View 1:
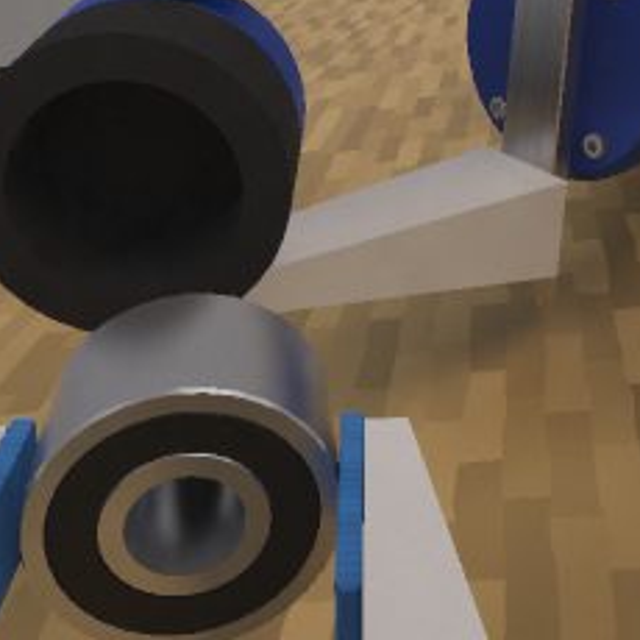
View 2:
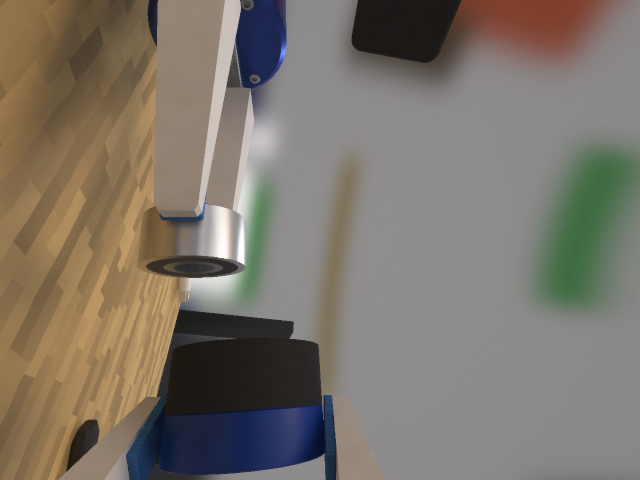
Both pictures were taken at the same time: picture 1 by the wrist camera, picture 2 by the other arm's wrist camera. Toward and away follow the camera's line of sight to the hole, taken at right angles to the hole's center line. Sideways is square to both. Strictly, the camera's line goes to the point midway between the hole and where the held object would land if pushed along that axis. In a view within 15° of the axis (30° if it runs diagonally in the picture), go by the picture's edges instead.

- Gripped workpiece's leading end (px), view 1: (192, 415)
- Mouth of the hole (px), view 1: (124, 191)
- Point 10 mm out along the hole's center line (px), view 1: (103, 231)
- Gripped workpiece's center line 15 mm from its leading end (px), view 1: (185, 525)
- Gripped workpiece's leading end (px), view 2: (194, 268)
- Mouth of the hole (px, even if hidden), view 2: (248, 349)
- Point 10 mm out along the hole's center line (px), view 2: (249, 317)
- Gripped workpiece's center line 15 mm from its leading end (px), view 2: (196, 221)
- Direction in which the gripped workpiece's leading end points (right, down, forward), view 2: [0.06, 0.95, -0.30]
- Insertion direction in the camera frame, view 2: [0.06, 0.90, -0.43]
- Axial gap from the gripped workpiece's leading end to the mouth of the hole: 23 mm
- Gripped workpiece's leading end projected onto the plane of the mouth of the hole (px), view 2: (186, 346)
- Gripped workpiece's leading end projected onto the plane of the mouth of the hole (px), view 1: (223, 294)
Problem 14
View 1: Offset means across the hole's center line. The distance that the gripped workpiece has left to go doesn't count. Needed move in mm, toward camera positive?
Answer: 10 mm
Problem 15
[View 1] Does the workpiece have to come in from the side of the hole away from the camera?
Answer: Yes
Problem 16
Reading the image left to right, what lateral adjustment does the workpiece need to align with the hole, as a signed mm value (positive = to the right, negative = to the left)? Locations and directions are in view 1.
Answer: -17 mm
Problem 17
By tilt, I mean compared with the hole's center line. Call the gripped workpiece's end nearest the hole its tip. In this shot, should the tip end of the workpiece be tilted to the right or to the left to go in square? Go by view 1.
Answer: It should be tilted to the right.
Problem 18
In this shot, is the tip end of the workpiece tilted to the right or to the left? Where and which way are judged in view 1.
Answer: It's tilted to the left.
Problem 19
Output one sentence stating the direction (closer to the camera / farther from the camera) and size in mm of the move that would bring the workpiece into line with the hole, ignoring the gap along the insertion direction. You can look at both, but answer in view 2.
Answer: Move it 9 mm farther from the camera.
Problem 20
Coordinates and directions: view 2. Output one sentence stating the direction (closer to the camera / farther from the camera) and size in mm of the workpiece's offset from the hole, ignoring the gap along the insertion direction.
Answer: The workpiece is 9 mm closer to the camera.
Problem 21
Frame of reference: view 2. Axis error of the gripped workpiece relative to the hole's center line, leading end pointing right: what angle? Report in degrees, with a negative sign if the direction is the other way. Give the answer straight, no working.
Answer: 2
